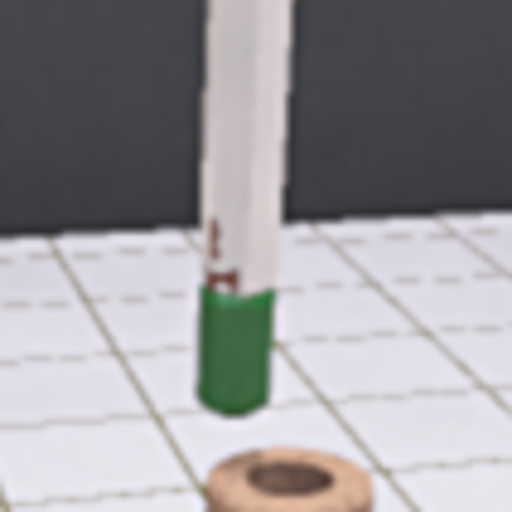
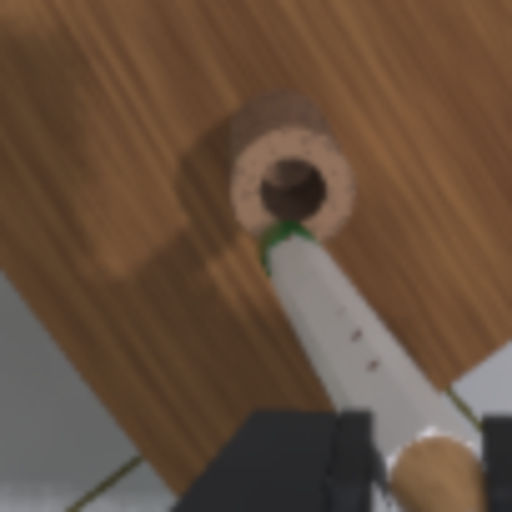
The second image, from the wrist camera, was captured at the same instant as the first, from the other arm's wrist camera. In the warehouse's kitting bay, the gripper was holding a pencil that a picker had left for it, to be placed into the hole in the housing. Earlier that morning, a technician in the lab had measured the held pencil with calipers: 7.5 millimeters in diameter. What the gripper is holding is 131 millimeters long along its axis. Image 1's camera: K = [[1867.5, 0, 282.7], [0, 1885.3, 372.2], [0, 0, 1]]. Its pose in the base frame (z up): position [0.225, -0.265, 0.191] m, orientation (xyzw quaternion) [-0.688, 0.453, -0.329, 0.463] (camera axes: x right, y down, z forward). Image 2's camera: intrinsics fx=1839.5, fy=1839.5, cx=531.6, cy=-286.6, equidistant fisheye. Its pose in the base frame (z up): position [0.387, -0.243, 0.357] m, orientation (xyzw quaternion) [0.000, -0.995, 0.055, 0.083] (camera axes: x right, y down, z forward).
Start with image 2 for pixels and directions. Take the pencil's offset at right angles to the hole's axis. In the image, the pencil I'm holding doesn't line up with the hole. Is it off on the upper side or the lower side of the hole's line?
lower
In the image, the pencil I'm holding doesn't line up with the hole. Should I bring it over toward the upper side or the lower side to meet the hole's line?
upper
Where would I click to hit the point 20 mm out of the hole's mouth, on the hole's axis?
(299, 214)
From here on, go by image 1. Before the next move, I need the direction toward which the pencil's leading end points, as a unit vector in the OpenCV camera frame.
[-0.05, 0.91, 0.41]
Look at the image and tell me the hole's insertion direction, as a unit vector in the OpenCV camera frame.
[-0.03, 0.93, 0.36]
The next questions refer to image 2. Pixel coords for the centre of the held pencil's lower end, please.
(286, 248)
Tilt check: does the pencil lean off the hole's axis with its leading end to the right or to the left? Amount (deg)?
Left, 3°
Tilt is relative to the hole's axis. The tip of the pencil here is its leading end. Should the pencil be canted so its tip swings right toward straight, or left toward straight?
Right
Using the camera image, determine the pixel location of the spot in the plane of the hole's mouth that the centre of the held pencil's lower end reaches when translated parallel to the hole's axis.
(285, 240)
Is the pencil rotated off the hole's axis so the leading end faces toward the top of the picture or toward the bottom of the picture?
Down
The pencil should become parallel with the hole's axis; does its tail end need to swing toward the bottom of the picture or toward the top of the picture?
Down
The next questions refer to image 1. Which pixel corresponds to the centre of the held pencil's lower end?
(232, 406)
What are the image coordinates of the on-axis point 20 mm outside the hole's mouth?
(297, 278)
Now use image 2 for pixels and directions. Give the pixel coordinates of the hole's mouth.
(292, 190)
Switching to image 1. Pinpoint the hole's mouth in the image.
(289, 478)
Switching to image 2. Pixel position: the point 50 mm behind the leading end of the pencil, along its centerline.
(329, 316)
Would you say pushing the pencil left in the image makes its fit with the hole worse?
Yes
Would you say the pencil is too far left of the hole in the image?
Yes
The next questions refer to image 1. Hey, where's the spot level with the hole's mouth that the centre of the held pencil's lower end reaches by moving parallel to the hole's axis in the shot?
(230, 461)
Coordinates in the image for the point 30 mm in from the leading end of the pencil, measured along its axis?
(245, 104)
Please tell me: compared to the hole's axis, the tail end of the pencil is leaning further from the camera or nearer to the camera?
Nearer
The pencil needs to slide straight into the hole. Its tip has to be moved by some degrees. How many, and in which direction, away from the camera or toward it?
4 degrees, toward the camera.
